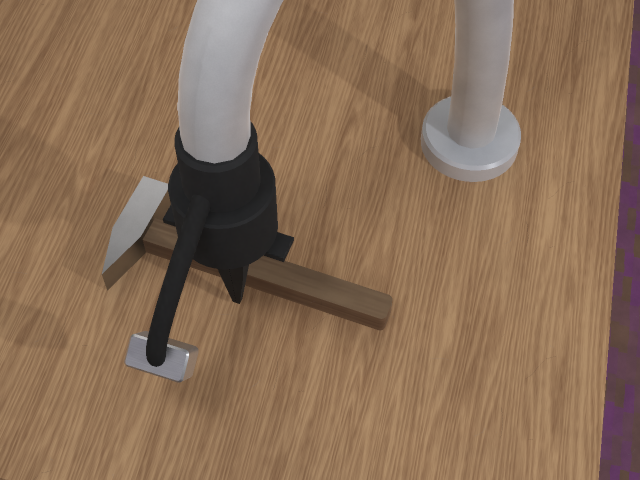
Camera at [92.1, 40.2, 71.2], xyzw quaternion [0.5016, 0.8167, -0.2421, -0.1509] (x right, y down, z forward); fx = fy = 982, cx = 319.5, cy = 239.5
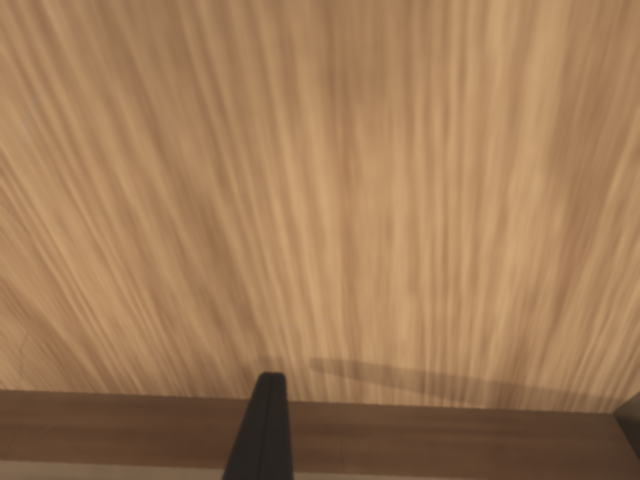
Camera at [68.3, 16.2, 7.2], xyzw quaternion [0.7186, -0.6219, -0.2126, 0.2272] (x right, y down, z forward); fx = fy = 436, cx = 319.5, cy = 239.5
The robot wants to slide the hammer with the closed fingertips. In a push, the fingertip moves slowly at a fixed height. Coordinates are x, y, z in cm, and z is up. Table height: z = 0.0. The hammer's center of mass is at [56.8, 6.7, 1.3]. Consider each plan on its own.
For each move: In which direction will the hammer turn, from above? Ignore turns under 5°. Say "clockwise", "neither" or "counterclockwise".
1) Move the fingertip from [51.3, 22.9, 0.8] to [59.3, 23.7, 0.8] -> clockwise
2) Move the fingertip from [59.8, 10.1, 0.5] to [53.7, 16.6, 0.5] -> counterclockwise
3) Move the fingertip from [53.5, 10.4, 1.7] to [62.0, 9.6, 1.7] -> clockwise
